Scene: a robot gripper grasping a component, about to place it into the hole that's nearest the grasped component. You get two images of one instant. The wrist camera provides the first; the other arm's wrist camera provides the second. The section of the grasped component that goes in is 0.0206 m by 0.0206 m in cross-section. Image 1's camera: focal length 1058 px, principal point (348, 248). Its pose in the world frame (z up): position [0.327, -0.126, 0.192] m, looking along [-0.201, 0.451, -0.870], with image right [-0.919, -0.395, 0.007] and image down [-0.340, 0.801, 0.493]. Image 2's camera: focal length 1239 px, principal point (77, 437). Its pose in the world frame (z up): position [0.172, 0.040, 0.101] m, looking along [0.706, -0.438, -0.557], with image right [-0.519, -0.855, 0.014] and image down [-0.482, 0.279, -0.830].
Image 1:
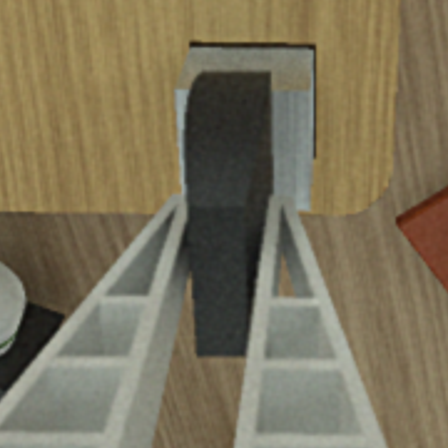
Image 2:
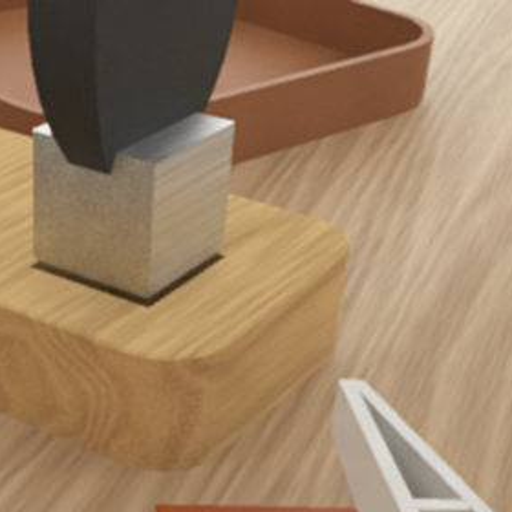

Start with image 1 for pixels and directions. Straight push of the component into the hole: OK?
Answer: Yes. It's lined up and straight, so push it straight in.
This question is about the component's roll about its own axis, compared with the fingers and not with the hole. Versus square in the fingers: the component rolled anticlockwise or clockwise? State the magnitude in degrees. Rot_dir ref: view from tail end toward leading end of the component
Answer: 0°
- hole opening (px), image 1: (254, 101)
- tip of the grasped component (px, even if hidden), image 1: (253, 103)
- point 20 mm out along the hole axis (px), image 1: (245, 148)
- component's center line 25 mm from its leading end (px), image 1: (242, 164)
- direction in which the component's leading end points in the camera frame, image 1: [-0.01, -0.49, 0.87]
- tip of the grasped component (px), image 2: (129, 256)
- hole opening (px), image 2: (129, 261)
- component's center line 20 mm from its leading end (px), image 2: (134, 128)
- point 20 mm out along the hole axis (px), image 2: (134, 133)
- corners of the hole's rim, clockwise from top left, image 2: (29, 266), (111, 220), (226, 256), (148, 308)
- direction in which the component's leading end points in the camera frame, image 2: [-0.01, 0.83, 0.56]
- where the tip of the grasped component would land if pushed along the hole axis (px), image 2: (129, 261)
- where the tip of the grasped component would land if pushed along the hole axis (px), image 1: (254, 101)
